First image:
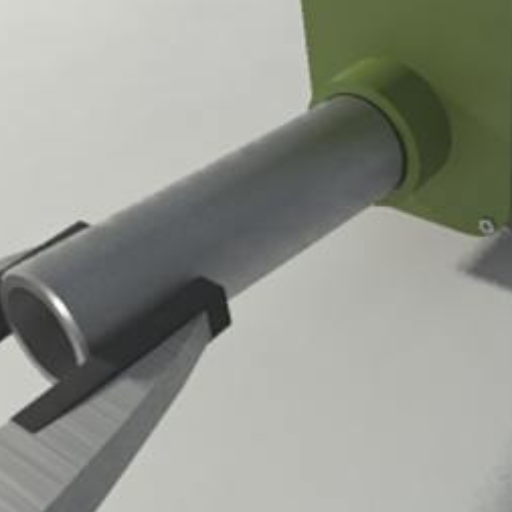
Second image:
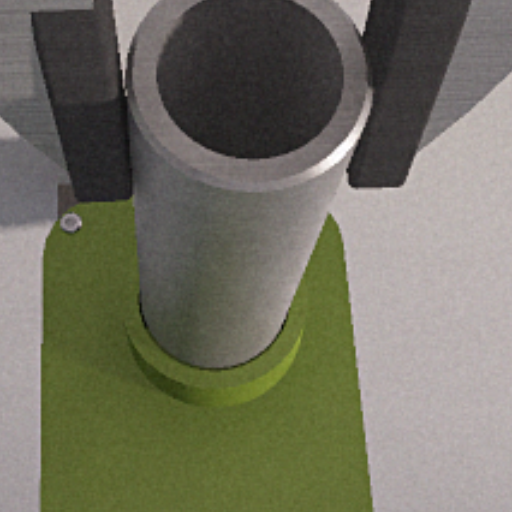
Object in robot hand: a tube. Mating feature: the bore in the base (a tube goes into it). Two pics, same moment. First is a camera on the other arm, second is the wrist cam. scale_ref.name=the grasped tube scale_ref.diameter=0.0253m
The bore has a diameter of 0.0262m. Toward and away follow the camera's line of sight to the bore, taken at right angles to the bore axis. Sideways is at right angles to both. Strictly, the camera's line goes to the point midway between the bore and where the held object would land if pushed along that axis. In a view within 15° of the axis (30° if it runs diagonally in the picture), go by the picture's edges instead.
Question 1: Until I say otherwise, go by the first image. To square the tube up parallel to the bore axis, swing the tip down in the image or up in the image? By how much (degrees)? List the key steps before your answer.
Tip at (358, 147)
50 mm back along its center line: (195, 245)
If it were straight, that would be at (204, 263)
The difference has a component of 20.0 px up in the image
At about 5.15 px/mm, that's 20.0 / 5.15 = 3.9 mm
Its rear end leans asin(3.9 / 50) = 4° that way, so its tip points down in the image
Answer: Up, 4 degrees
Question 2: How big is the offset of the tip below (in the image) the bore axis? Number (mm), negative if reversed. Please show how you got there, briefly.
Tip at (358, 147), bore at (361, 145)
Gap along the axis ≈ 1.2 mm
Pushed straight in, it lands at (361, 145)
Its miss has a component of 0.1 px up in the image
Scale that way ≈ 4.38 px/mm
Offset = 0.1 / 4.38 = 0.0 mm
Answer: 0.0
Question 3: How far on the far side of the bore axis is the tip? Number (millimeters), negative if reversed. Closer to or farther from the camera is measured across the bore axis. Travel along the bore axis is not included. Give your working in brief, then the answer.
The first image: tip at (358, 147), bore at (361, 145)
The second image: tip at (214, 294), bore at (214, 297)
Let g be the gap along the axis, d the offset away from the first image's camera, and s the offset downward in the first image
s ≈ 0.0 mm
In the first image it looks 0.9 mm out along the axis: 0.75 g + 0.66 d = 0.9
In the second image it looks 0.0 mm across the axis (right is positive): 0.69 d - 0.73 s = 0.0
Solving: g = 1.2 mm, d = 0.0 mm
Answer: 0.0
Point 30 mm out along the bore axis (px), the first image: (275, 210)
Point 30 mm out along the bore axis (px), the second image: (214, 230)
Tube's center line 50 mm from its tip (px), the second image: (230, 193)
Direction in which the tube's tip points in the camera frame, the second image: [-0.03, 0.35, 0.94]
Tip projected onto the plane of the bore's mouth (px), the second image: (214, 297)
